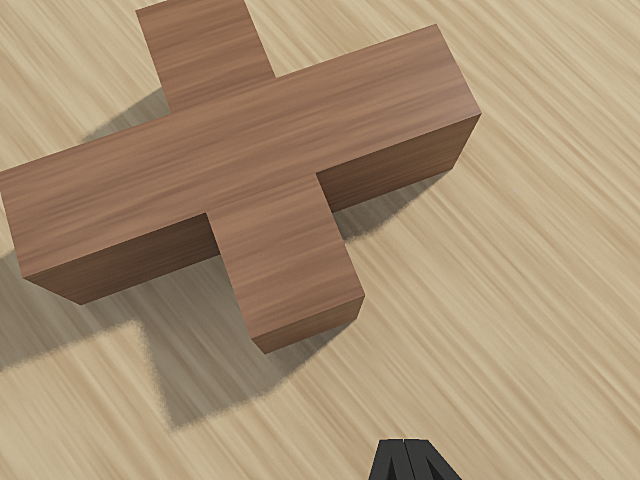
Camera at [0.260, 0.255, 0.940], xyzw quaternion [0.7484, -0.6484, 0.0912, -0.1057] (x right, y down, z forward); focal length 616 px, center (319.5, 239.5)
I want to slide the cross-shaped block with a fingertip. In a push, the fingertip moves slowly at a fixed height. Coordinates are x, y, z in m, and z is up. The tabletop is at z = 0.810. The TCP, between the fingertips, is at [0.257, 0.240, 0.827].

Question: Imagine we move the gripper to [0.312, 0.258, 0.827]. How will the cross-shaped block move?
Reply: It slides, and turns counterclockwise by about 30° (seen from above).

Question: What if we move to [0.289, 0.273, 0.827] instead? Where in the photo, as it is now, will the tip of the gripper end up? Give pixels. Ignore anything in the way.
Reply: [249, 246]
